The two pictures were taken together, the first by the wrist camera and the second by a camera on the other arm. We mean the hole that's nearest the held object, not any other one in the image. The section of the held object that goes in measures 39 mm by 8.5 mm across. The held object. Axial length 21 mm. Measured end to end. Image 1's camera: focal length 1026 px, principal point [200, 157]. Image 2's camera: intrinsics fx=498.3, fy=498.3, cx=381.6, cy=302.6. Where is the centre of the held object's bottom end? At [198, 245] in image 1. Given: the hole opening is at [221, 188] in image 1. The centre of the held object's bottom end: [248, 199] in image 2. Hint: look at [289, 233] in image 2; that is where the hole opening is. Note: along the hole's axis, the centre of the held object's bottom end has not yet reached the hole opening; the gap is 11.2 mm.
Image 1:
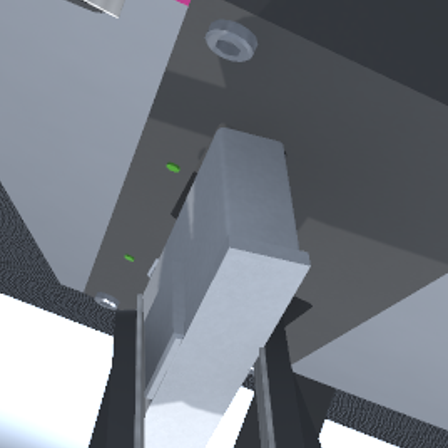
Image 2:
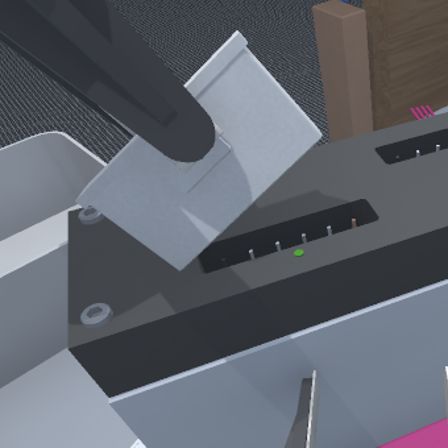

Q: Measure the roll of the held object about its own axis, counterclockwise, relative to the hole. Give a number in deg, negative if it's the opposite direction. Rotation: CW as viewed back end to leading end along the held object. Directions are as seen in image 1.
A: -3

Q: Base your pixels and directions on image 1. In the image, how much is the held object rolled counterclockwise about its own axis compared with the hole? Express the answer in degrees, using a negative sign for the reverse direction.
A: -3

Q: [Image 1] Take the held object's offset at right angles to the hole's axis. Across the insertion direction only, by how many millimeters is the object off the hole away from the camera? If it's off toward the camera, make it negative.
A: -6.3 mm

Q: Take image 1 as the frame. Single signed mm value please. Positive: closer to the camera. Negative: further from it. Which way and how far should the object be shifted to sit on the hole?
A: -6.3

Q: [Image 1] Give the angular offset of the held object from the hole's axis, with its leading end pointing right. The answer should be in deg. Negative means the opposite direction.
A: -18

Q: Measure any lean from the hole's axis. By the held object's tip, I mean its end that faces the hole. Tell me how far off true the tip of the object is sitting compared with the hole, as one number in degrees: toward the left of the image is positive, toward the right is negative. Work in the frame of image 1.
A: 18°

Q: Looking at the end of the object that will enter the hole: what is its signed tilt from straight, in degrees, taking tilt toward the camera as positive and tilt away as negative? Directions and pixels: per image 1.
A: -30°

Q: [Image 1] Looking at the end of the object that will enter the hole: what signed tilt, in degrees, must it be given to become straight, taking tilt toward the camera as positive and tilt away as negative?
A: 30°

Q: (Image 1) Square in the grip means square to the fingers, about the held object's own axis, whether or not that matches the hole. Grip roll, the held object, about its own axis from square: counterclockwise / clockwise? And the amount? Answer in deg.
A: 20 degrees clockwise
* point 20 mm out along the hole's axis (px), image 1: [166, 317]
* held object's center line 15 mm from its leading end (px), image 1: [202, 334]
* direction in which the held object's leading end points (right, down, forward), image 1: [-0.03, -0.63, 0.77]
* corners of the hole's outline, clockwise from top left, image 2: [194, 248], [365, 197], [380, 219], [201, 274]
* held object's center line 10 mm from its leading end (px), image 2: [208, 162]
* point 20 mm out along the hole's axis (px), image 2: [269, 151]
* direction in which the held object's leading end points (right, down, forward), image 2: [0.61, 0.58, 0.55]
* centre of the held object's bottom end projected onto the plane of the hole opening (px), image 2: [261, 242]
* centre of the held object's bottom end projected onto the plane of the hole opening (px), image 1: [230, 172]
